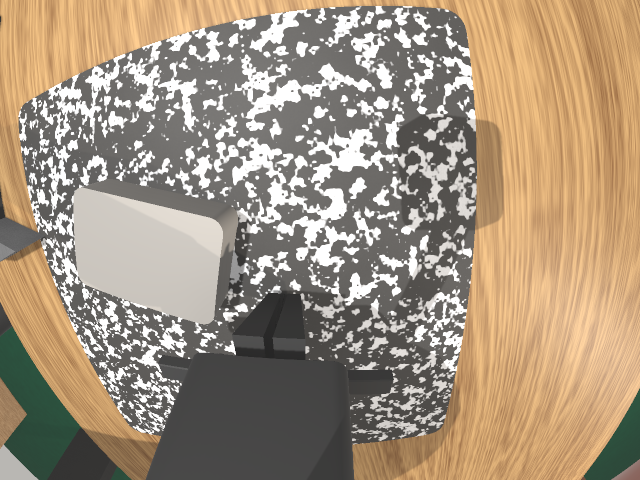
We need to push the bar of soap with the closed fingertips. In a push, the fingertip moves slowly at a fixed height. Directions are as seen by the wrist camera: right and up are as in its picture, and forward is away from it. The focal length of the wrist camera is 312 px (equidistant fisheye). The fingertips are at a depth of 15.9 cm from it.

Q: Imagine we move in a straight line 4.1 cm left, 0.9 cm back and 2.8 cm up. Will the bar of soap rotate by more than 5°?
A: Yes

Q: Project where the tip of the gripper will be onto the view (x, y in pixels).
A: (201, 246)

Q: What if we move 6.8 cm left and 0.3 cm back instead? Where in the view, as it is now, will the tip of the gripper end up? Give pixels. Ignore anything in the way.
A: (163, 296)
